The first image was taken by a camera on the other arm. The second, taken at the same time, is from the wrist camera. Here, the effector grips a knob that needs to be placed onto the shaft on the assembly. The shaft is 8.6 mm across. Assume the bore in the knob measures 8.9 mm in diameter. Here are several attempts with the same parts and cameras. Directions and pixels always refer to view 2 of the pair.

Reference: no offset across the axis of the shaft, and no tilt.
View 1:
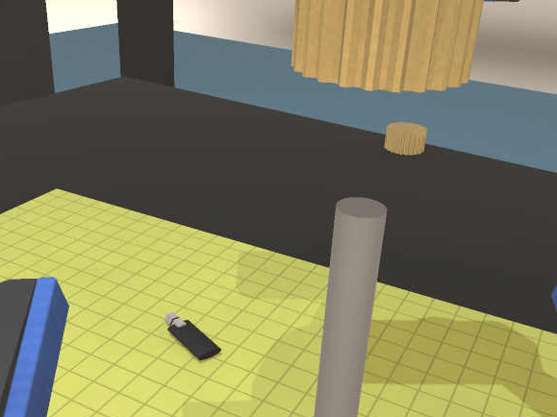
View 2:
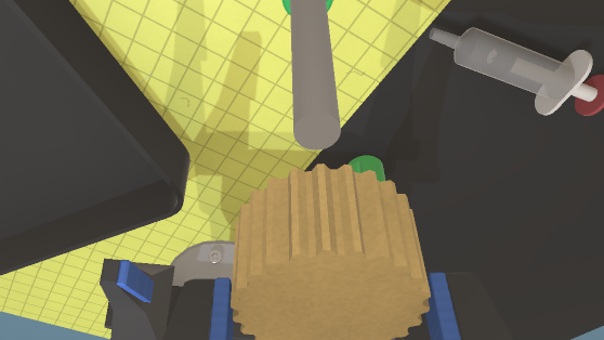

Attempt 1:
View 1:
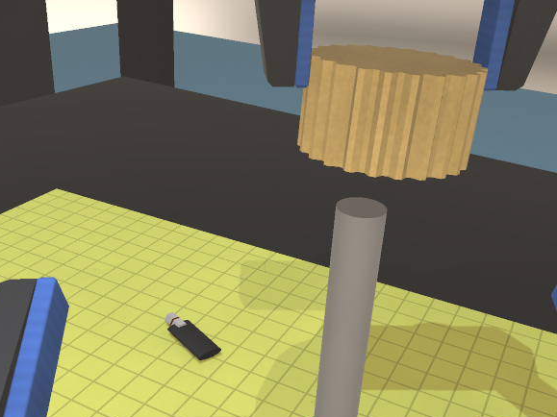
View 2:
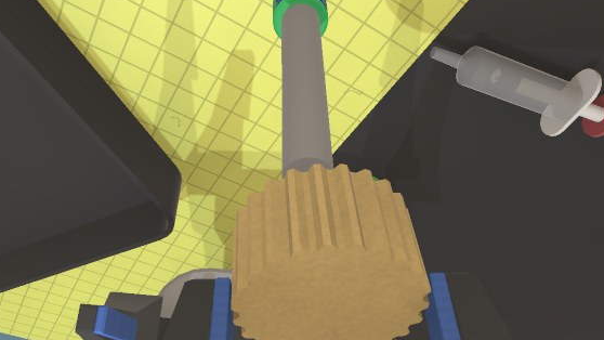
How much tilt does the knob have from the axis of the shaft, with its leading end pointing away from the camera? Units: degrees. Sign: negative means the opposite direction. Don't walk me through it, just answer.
2.5
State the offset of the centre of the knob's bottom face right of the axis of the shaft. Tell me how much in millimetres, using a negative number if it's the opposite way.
2
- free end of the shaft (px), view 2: (308, 177)
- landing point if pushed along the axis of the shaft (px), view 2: (317, 183)

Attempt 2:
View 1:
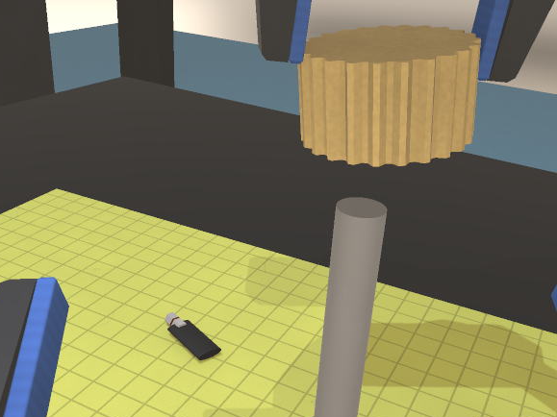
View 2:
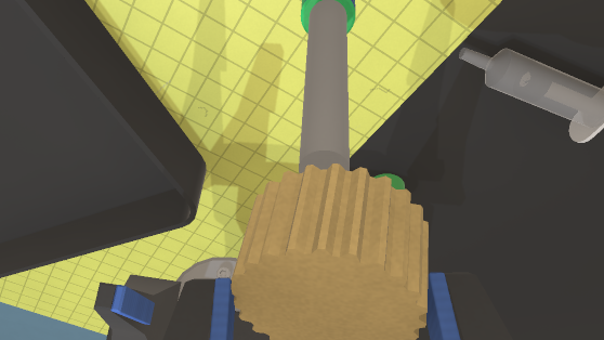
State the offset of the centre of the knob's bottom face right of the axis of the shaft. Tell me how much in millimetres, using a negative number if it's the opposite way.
2
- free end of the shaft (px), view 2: (324, 169)
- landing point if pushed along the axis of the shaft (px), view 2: (337, 171)

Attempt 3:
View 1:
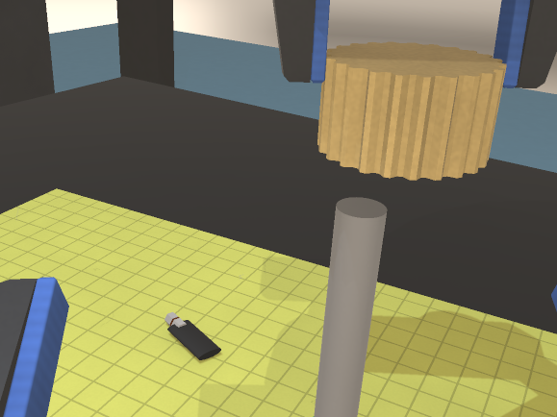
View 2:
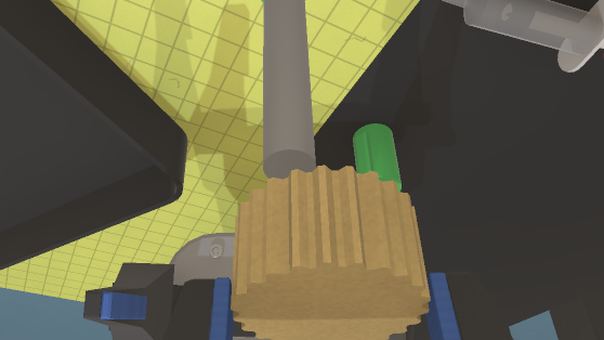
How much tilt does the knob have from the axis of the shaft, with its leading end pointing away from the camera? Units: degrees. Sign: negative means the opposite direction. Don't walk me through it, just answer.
0.7
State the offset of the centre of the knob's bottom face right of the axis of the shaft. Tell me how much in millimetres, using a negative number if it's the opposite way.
5
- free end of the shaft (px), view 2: (289, 167)
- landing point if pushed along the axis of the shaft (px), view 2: (320, 169)

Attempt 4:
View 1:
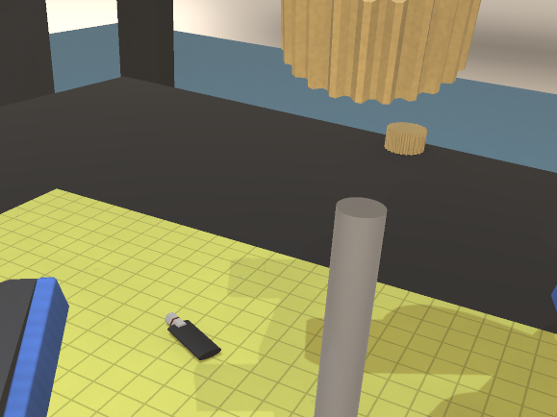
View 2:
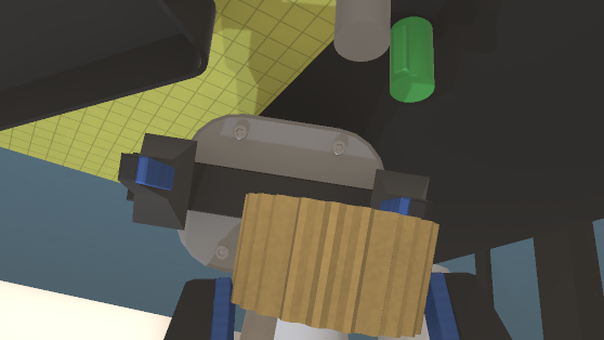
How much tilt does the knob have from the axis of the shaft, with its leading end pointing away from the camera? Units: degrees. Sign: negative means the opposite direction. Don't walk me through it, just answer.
-21.5
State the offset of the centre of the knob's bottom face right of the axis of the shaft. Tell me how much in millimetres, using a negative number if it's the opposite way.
-2
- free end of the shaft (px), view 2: (361, 42)
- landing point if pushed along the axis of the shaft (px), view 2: (347, 55)

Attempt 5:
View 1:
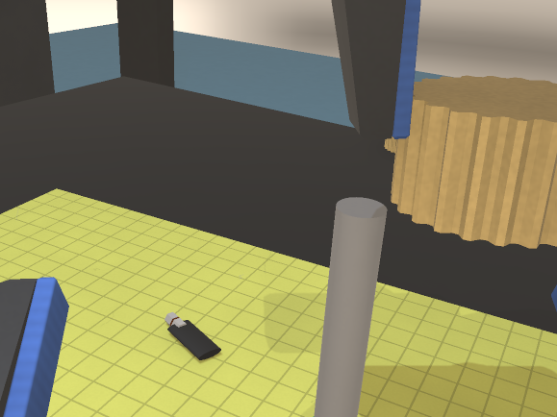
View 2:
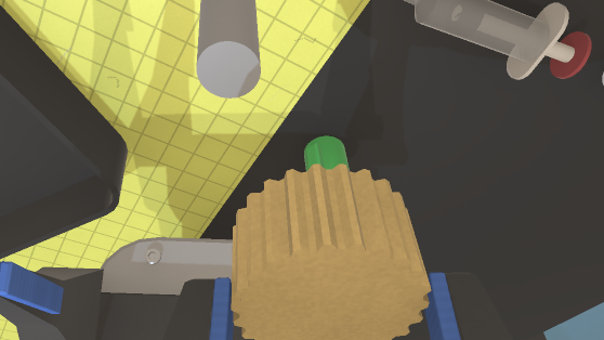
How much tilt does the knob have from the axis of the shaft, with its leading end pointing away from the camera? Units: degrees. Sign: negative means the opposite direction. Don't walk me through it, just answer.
3.1
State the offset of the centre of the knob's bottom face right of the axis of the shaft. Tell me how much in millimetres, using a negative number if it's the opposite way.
11
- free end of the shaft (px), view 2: (228, 71)
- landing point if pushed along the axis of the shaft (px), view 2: (313, 184)
